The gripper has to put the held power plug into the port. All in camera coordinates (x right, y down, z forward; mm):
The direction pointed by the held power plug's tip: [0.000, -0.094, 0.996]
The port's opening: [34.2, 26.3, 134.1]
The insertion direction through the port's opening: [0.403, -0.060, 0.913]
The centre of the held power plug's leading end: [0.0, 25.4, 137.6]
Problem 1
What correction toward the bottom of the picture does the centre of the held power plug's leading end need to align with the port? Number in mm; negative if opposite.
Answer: 0.6

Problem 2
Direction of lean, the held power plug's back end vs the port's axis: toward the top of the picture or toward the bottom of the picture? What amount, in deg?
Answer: Down, 1.6 degrees

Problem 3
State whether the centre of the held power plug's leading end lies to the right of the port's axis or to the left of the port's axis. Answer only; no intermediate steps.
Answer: Left

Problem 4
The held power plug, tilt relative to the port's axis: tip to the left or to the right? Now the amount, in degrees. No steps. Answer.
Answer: Left, 23.7 degrees
